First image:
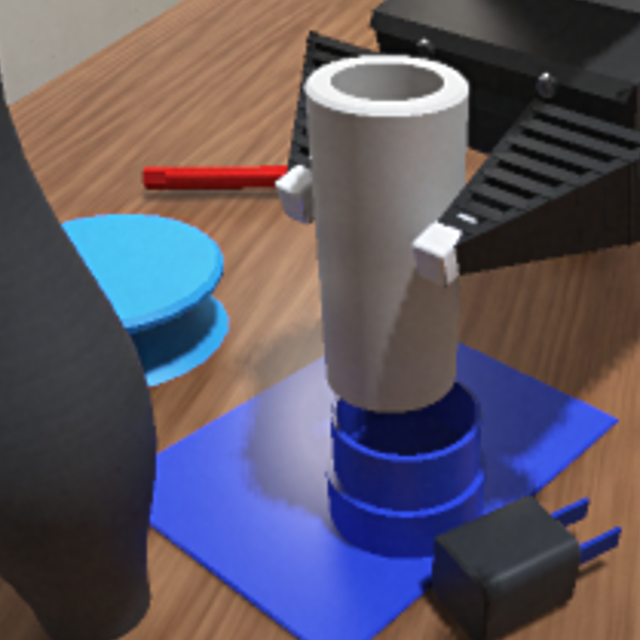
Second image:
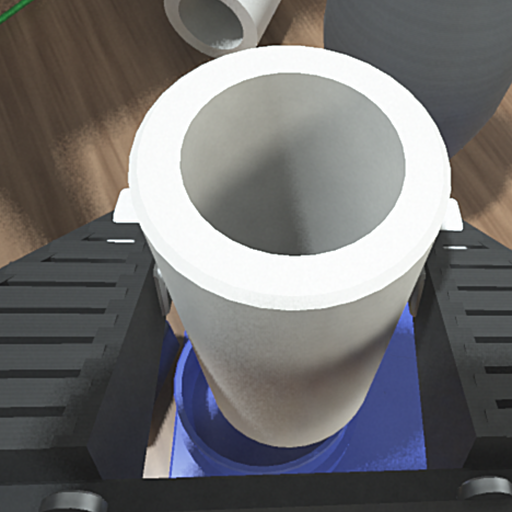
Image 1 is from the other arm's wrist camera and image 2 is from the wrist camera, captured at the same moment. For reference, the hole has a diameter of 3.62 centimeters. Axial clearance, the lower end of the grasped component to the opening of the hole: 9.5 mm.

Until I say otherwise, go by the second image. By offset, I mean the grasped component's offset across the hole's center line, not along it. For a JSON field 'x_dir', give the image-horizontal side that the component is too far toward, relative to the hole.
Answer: right

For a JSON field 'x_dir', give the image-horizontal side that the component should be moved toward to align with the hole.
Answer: left
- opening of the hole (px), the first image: [406, 409]
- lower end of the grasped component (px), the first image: [391, 372]
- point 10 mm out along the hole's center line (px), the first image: [406, 378]
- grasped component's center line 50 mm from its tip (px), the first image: [388, 180]
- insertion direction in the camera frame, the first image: [-0.03, 0.74, 0.68]
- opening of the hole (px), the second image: [268, 377]
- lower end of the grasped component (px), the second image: [292, 363]
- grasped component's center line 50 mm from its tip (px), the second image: [294, 249]
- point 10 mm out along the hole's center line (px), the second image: [267, 363]
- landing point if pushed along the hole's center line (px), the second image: [291, 376]
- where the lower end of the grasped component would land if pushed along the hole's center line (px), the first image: [391, 402]

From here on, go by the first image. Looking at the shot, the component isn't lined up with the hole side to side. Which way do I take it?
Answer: Right

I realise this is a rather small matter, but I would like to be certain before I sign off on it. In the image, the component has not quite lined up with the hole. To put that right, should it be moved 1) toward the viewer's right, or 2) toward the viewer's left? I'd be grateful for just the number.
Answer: 1
